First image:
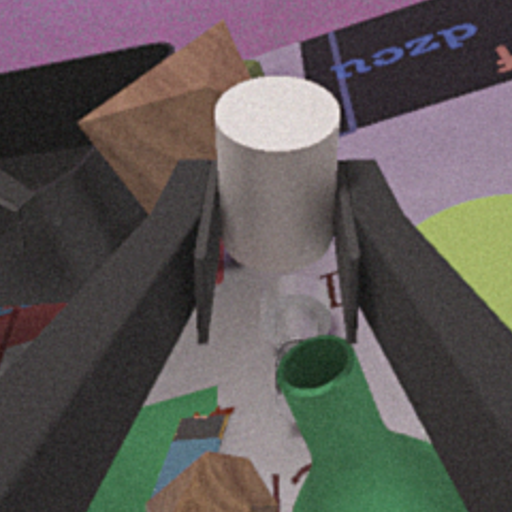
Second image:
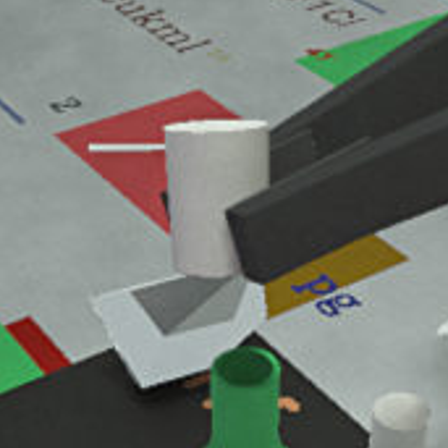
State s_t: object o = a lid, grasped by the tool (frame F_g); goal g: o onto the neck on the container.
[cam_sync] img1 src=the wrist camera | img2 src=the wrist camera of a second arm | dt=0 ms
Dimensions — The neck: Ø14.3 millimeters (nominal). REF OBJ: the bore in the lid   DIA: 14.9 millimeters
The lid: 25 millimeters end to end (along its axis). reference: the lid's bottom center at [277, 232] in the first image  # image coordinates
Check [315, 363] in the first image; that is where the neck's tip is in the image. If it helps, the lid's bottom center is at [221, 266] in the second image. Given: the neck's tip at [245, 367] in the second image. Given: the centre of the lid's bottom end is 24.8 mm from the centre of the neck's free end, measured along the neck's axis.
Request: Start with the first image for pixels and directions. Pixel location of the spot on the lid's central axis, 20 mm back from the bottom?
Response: [277, 136]
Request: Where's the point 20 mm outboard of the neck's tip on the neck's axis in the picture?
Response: [277, 273]
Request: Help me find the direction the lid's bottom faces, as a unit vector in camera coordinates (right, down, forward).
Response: [0.00, 0.81, 0.59]
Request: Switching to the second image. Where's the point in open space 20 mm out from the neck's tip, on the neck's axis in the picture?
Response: [244, 285]
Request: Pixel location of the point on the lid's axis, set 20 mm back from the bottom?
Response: [217, 153]
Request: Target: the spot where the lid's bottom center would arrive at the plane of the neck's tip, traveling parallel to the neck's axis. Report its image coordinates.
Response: [224, 370]
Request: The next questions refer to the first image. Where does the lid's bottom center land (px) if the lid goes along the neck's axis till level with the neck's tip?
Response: [323, 345]
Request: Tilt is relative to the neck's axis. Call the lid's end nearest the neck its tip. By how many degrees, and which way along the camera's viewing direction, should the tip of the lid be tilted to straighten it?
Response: 14° toward the camera
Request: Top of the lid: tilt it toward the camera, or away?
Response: Away
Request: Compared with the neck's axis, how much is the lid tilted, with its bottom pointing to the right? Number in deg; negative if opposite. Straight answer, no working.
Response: -16
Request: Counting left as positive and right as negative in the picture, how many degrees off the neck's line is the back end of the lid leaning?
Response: -16°
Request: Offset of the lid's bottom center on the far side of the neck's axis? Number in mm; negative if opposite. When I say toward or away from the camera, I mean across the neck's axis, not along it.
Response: 3.5
